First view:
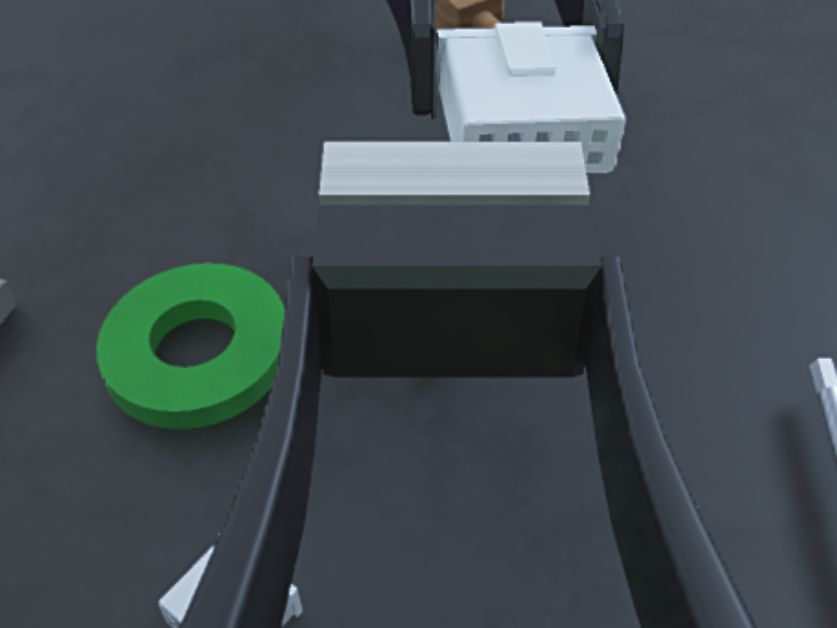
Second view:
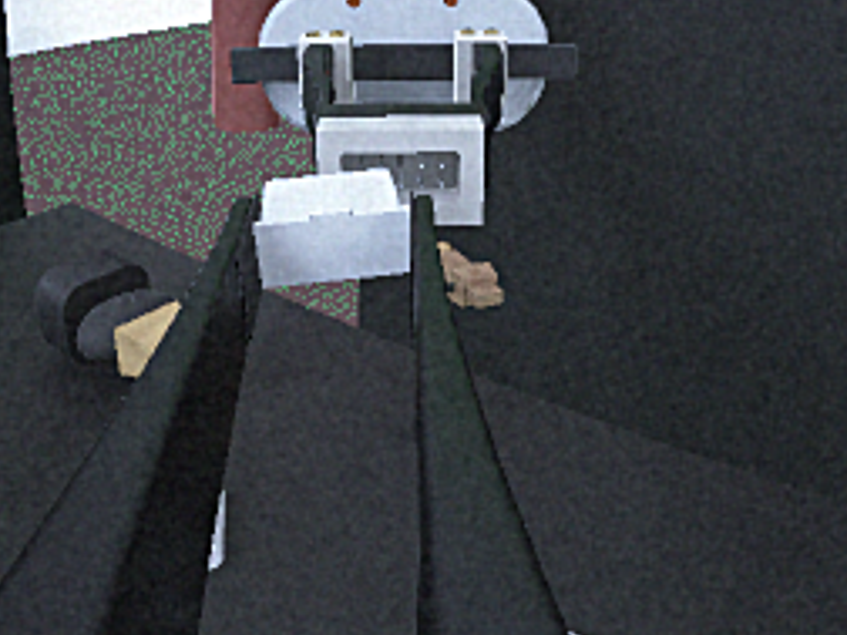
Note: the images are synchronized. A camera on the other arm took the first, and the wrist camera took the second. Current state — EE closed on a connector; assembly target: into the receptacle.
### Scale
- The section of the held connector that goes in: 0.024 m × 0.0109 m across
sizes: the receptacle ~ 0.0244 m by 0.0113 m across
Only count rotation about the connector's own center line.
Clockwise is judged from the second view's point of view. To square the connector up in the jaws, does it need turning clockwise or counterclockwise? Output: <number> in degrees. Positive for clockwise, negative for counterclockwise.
3
